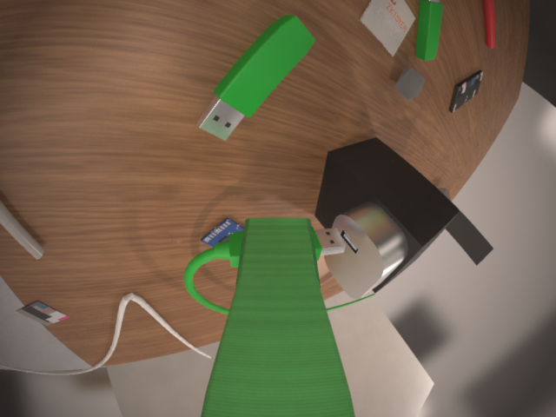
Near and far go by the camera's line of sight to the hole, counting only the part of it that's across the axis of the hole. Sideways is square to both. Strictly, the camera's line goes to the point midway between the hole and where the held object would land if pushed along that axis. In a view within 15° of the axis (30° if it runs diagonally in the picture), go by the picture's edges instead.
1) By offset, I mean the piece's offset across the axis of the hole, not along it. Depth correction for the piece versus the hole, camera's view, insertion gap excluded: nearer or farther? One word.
farther
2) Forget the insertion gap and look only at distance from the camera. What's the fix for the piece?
Move it away from the camera.
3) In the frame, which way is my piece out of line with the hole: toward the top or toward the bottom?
top
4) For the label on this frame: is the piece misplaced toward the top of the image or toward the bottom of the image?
Top
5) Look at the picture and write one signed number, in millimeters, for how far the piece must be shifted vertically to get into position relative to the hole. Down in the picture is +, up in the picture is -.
+3 mm
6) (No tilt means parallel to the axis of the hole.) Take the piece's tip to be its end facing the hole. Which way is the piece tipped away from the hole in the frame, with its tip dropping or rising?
dropping
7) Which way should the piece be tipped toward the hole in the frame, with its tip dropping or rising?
rising
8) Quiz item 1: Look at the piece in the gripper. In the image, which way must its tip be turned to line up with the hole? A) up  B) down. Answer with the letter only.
A
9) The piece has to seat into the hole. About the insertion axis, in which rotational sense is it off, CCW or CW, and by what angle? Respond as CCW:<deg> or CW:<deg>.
CCW:11
